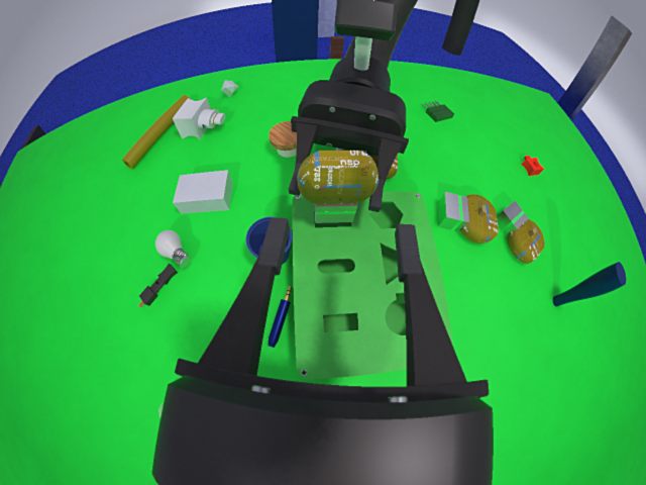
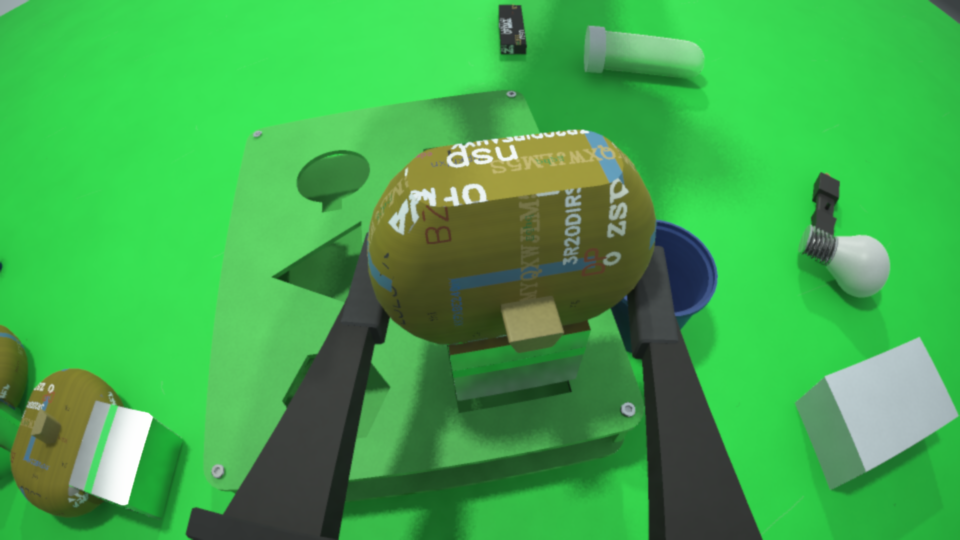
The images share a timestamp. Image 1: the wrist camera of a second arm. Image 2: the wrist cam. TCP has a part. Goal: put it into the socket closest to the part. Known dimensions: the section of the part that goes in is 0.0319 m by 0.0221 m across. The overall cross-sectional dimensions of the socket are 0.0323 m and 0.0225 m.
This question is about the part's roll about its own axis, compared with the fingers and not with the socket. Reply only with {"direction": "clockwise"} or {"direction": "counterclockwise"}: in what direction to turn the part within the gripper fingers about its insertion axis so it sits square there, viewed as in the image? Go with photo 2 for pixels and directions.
{"direction": "clockwise"}

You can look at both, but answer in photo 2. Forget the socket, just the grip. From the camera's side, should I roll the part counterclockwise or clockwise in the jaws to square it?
clockwise
